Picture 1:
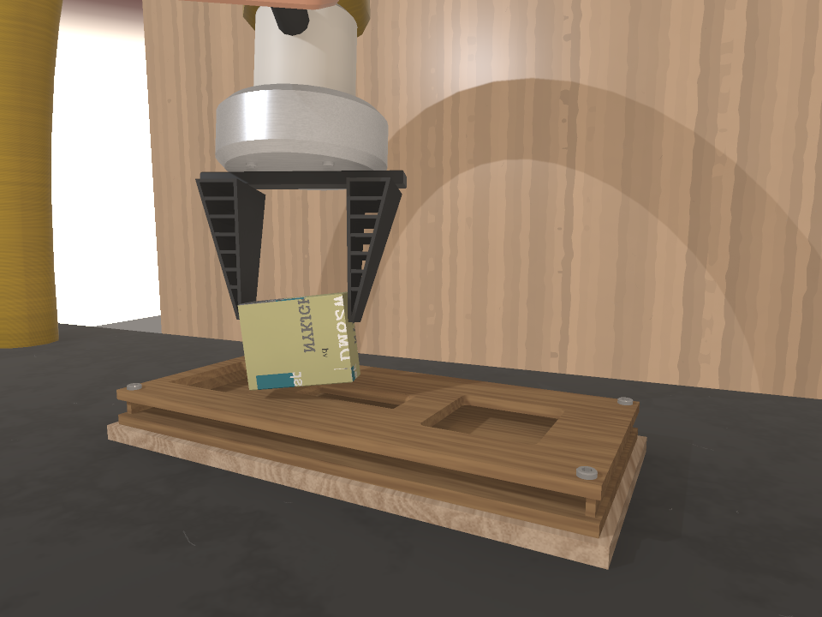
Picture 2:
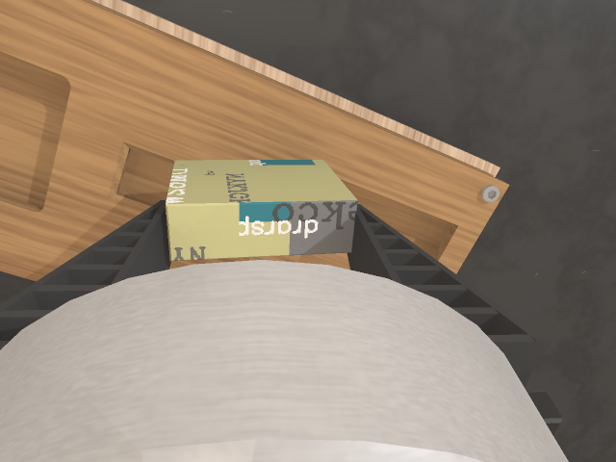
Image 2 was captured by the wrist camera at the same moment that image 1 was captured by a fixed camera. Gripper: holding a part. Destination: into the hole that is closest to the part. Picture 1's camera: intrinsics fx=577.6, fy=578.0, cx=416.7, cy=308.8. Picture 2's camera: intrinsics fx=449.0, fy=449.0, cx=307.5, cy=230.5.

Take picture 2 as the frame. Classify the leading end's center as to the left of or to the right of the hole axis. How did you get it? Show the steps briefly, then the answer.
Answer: Leading end at (251, 182), hole at (192, 198)
Gap along the axis ≈ 7.1 mm
Pushed straight in, it lands at (252, 176)
Its miss has a component of 50.4 px to the right
Scale that way ≈ 2.93 px/mm
Offset = 50.4 / 2.93 = 17.2 mm
Answer: right

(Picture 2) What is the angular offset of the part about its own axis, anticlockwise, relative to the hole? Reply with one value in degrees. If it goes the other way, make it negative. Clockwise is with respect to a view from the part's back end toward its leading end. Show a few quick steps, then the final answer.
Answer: Across its leading end, its midline runs from (178, 182) to (320, 181)
Matched to the hole, that would run from (181, 158) to (314, 203)
So it's rolled about 20° anticlockwise
Answer: 20

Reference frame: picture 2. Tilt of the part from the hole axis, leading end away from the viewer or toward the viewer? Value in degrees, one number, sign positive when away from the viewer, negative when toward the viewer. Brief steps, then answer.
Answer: Leading end at (251, 182)
30 mm back along its center line: (261, 217)
If it were straight, that would be at (248, 213)
The difference has a component of 0.2 px away from the viewer
At about 3.46 px/mm, that's 0.2 / 3.46 = 0.1 mm
Its back end leans asin(0.1 / 30) = 0° that way
Answer: 0

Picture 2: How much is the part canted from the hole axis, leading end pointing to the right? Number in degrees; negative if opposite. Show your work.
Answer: Leading end at (251, 182)
30 mm back along its center line: (261, 217)
If it were straight, that would be at (248, 213)
The difference has a component of 13.5 px to the right
At about 3.69 px/mm, that's 13.5 / 3.69 = 3.7 mm
Its back end leans asin(3.7 / 30) = 7° that way, so its leading end points to the left
Answer: -7

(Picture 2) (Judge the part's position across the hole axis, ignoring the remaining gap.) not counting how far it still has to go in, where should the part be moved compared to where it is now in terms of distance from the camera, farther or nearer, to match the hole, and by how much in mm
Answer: farther, 14.2 mm

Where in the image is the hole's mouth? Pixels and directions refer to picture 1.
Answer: (354, 394)

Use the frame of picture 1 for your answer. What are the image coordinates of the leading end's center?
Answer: (305, 382)

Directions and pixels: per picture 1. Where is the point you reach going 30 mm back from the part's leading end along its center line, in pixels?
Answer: (297, 317)

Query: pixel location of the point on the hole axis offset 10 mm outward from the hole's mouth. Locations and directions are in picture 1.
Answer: (354, 373)

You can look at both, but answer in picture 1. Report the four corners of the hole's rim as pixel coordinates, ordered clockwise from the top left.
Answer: (300, 392), (322, 383), (410, 396), (391, 407)

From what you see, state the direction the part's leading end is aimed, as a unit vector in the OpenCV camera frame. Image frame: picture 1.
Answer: [0.11, 0.99, 0.09]

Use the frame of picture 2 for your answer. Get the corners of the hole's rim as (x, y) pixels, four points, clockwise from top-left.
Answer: (127, 149), (268, 201), (251, 243), (114, 196)

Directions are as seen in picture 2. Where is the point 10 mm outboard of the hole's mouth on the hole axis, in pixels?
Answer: (188, 208)

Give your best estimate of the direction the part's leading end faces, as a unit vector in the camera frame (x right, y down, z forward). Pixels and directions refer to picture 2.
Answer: [-0.20, -0.41, 0.89]

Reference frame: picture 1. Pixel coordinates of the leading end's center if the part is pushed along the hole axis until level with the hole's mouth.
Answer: (306, 398)
